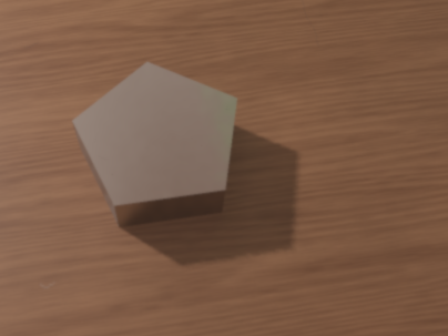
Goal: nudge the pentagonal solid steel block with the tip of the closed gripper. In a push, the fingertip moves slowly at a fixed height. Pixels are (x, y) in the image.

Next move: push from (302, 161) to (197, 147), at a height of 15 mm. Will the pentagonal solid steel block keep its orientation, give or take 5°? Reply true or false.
true
